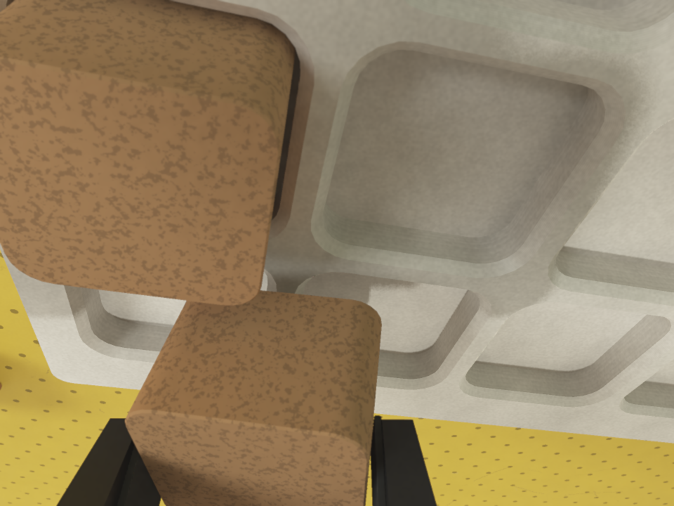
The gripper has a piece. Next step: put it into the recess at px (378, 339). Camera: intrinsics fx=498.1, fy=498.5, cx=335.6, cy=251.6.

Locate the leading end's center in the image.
(287, 356)

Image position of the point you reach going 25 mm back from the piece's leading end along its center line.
(254, 479)

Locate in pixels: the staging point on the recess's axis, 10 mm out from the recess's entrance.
(381, 379)

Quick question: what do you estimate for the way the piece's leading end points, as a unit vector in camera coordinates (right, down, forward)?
[0.14, -0.63, 0.76]

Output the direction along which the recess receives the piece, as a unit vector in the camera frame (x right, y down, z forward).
[0.01, -0.73, 0.69]

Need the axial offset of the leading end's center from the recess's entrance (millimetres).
10.8 mm

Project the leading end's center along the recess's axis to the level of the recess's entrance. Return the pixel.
(291, 312)

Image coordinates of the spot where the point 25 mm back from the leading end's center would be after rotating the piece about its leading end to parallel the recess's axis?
(276, 488)

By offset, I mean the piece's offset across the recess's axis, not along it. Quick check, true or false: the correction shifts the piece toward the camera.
False

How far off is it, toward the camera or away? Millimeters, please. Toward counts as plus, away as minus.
+10.2 mm

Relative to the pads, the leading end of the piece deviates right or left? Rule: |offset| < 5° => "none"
Right

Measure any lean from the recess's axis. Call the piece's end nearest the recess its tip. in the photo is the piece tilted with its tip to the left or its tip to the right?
right

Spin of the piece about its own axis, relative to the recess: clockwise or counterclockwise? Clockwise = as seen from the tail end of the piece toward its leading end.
Counterclockwise

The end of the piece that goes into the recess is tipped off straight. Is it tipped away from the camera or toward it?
away
